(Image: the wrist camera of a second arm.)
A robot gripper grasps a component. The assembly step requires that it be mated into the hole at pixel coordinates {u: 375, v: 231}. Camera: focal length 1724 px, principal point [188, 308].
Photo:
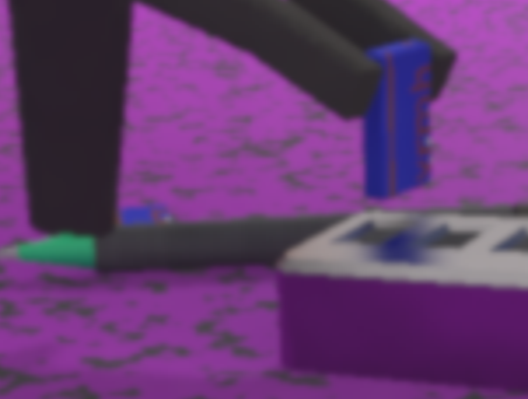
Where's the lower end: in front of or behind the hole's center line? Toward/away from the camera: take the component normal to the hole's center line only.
behind
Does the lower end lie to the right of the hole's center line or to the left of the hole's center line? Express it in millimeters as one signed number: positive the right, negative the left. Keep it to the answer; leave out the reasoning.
4
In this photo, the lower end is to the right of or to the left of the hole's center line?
right
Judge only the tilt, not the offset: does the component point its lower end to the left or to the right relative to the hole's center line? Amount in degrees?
1° left
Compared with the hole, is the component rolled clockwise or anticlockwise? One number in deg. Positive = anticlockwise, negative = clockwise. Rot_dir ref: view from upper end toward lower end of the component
-15
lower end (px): [398, 192]
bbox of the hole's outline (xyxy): [337, 219, 412, 243]
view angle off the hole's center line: 77°
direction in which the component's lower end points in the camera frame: [0.06, 0.95, 0.32]
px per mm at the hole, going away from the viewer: 1.2
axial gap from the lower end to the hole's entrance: 3 mm
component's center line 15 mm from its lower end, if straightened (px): [395, 115]
